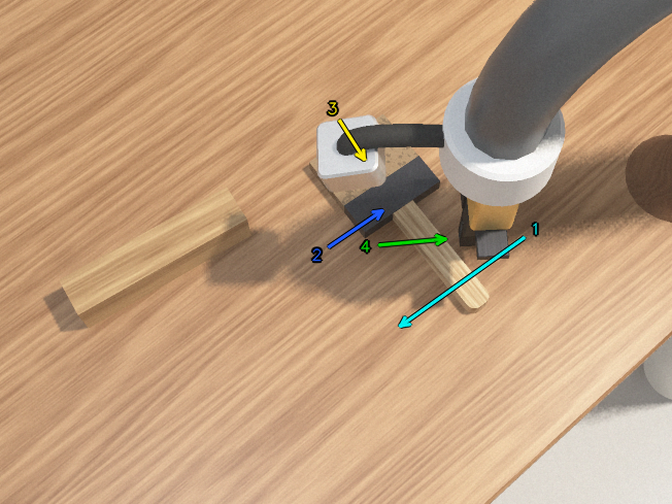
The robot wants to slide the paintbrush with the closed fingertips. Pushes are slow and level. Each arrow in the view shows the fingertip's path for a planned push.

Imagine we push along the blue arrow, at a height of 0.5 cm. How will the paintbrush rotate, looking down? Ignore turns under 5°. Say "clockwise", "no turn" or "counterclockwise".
no turn
